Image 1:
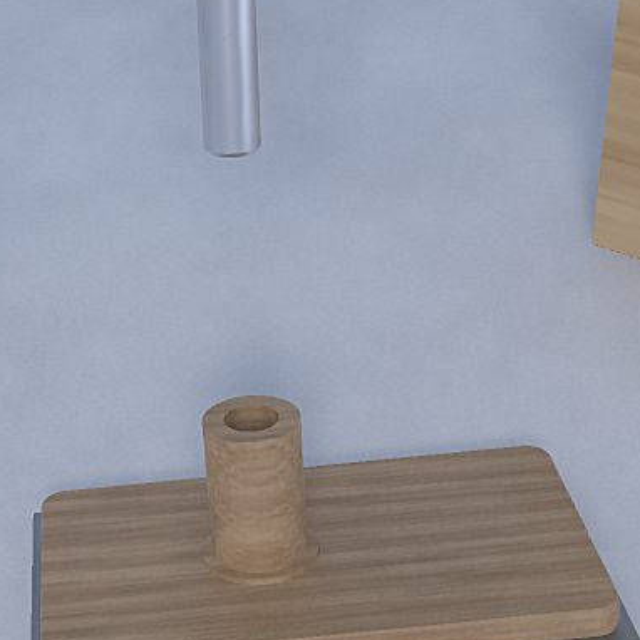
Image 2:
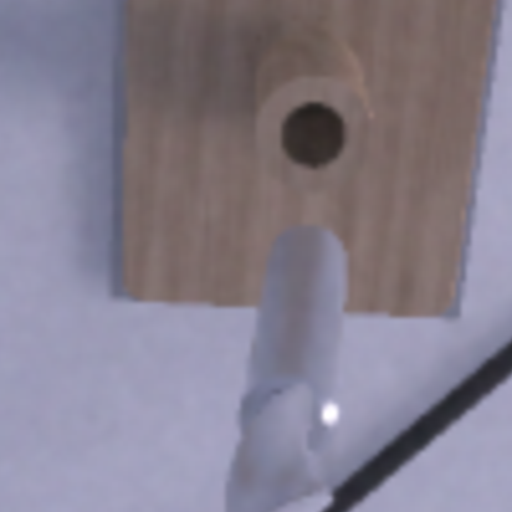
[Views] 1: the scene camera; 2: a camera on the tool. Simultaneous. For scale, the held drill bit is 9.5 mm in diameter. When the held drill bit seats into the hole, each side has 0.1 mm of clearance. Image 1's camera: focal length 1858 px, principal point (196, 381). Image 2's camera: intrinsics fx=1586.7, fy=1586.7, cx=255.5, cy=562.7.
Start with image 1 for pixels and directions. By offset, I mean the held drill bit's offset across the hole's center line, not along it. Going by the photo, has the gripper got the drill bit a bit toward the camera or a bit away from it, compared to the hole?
A bit away from the camera, 2.2 mm.
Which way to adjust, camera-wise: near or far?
Near.
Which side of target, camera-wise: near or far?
Far.
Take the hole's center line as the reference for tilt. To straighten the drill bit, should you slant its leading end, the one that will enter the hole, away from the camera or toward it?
away
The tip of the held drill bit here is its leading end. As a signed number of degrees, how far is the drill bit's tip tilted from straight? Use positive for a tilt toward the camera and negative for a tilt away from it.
+4°
